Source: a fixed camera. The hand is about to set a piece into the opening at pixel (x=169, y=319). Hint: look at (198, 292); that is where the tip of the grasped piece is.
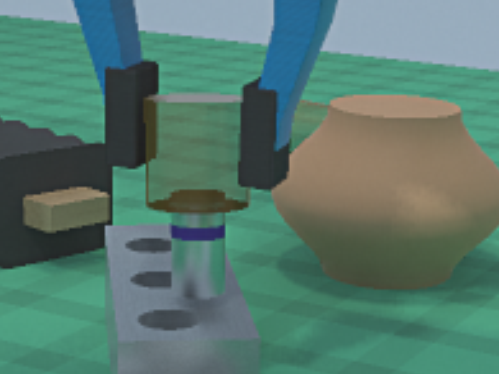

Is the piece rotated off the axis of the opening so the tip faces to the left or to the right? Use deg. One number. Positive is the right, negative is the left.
1

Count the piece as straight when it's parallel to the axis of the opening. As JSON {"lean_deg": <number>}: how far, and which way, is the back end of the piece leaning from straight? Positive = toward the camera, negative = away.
{"lean_deg": -5}

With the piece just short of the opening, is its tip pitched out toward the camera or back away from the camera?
Out toward the camera

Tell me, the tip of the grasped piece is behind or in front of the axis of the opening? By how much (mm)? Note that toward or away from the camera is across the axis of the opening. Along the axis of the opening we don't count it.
12.9 mm behind

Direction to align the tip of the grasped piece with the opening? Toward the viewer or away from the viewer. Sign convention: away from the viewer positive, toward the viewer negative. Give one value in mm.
-12.9
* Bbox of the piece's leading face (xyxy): [172, 287, 224, 298]
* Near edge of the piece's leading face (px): (198, 298)
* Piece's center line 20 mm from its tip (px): (198, 214)
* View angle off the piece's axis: 77 deg
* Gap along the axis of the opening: 2.8 mm
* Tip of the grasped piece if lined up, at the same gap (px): (169, 308)
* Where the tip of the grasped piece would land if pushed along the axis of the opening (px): (198, 303)
